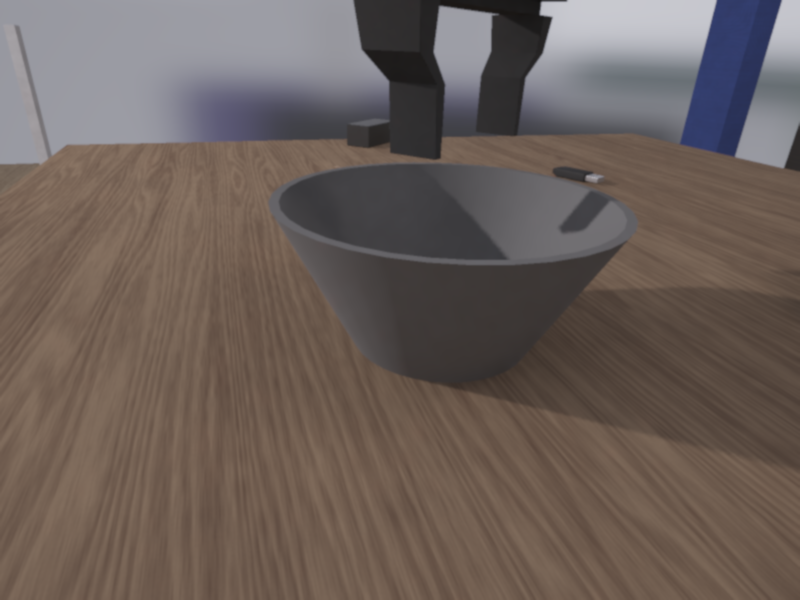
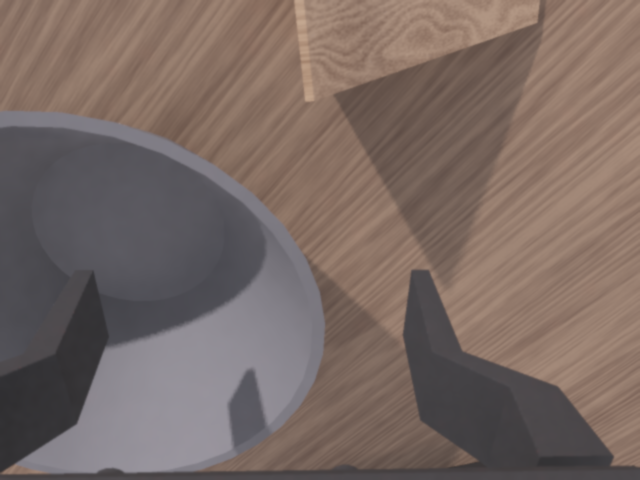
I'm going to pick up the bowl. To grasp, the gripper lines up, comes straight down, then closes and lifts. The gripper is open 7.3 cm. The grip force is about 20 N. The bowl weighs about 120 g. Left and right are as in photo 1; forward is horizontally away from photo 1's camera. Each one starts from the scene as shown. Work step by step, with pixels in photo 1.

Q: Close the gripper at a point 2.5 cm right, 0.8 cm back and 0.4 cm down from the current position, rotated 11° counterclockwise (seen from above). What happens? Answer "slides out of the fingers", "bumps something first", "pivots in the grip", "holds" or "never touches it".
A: Open fingertips: [501, 173] and [532, 145]
Their height above the table: 6.5 cm
Way in: clear.
Between the pads: nothing. They close 0.8 cm short of it.
Answer: never touches it

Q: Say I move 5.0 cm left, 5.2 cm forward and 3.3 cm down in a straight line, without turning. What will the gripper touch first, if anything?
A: Path of the gripper's tip: [460, 143] to [357, 184]
Height above the table: 6.9 cm to 3.6 cm
After 3.0 cm, a finger hits the bowl at [353, 170].
Answer: The bowl
